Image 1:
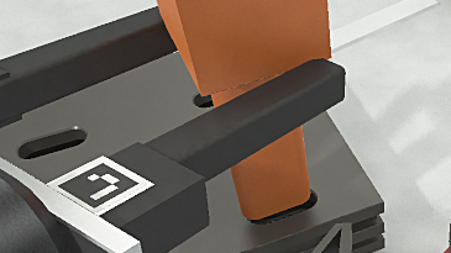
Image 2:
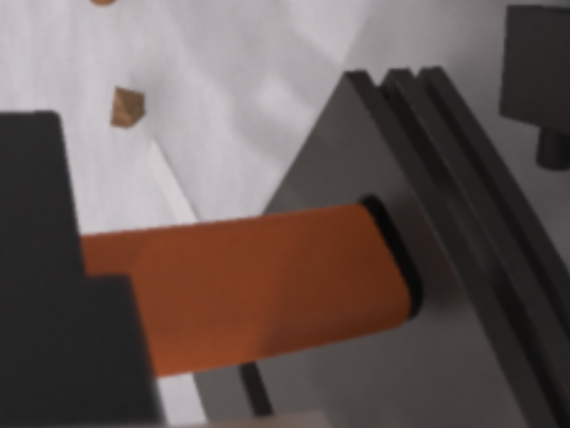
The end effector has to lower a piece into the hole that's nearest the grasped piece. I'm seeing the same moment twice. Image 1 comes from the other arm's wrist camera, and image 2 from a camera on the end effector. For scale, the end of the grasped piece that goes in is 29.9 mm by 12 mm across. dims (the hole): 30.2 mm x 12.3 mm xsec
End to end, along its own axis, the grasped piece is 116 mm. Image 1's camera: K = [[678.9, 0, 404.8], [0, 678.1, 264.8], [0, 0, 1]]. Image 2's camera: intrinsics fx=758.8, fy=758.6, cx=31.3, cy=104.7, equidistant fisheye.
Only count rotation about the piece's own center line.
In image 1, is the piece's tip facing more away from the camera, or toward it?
Away
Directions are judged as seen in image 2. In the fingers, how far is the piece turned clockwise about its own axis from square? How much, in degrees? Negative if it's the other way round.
+28.9
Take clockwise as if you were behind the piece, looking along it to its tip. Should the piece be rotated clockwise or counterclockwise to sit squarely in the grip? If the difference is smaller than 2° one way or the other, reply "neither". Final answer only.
Counterclockwise
